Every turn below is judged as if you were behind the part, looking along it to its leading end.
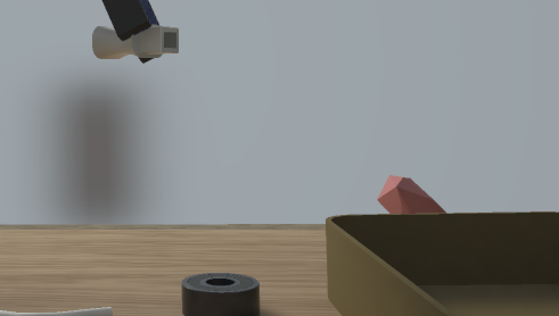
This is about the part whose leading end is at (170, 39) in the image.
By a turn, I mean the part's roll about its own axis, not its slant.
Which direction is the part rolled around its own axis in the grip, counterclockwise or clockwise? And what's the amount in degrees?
clockwise, 18.9°
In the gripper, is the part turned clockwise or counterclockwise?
clockwise
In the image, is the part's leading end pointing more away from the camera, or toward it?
toward
